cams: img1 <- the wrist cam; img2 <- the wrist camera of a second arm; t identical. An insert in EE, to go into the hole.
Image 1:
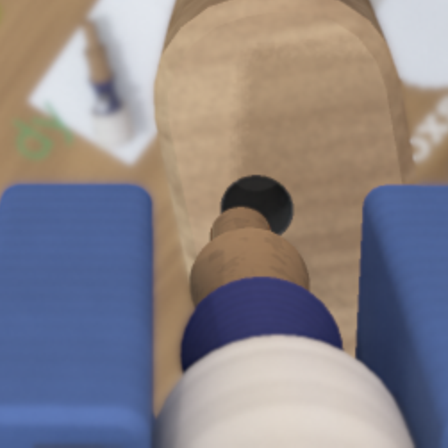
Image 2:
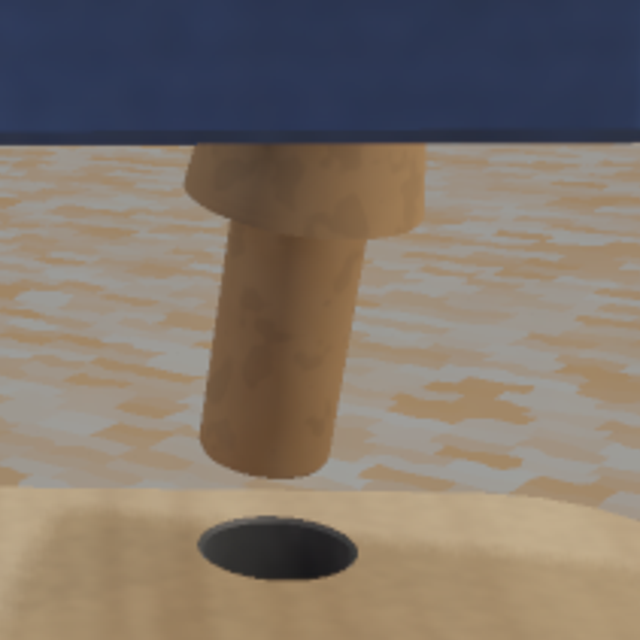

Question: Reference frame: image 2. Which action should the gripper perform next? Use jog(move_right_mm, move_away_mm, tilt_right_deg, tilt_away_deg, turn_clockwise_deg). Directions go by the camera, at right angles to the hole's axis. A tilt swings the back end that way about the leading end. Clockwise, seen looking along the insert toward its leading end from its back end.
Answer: jog(0.6, -1.2, -6, 4, 0)
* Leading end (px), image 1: [240, 236]
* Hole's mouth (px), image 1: [256, 209]
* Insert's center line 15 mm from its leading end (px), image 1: [255, 325]
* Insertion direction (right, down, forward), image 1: [0.10, -0.22, 0.97]
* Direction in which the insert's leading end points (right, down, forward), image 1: [0.04, -0.12, 0.99]
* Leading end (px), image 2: [263, 450]
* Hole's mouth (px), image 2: [277, 547]
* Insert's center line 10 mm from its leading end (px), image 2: [307, 170]
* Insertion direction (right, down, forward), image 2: [-0.01, 0.94, 0.33]
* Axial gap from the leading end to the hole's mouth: 3.0 mm
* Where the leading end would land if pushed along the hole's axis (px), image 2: [259, 532]
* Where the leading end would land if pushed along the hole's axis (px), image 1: [240, 218]
